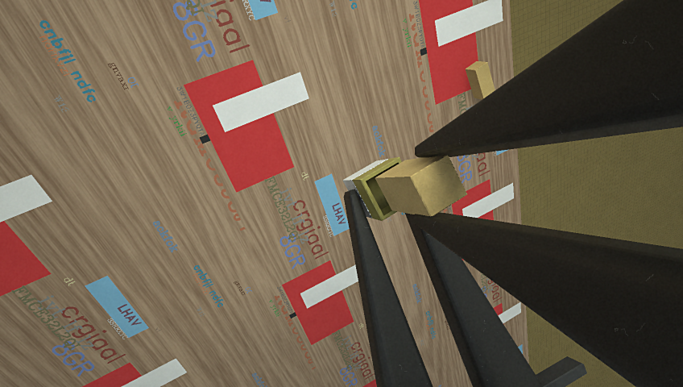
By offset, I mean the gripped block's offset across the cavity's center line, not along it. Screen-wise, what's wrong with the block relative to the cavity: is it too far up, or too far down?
It's too far up on the screen.
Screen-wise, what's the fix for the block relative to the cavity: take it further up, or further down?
Take it further down on the screen.
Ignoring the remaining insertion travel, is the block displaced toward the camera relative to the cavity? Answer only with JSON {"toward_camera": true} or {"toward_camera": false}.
{"toward_camera": false}
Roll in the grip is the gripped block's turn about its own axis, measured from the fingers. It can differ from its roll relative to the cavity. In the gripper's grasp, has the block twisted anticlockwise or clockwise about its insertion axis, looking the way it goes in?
Anticlockwise
